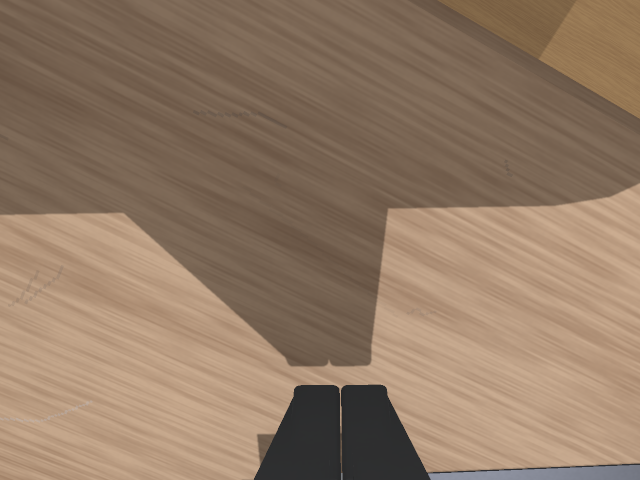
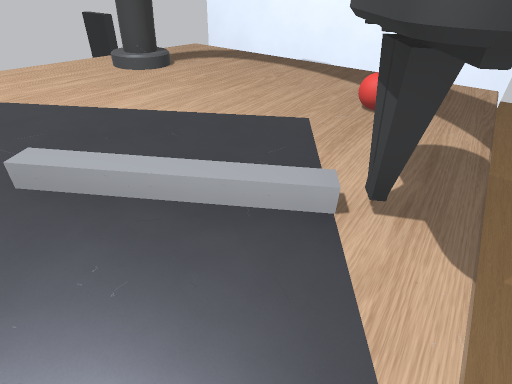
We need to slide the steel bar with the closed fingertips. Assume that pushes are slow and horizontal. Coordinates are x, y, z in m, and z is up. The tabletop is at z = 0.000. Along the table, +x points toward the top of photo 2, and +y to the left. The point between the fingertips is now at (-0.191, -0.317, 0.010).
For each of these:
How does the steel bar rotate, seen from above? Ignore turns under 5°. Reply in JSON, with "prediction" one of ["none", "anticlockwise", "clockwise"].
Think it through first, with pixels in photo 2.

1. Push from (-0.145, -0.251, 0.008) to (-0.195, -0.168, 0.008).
Center of mass: (174, 179)
Path: (262, 158) to (119, 194)
The line of the push goes through the center of mass.
That leaves almost no lever to turn it.
Answer: {"prediction": "none"}
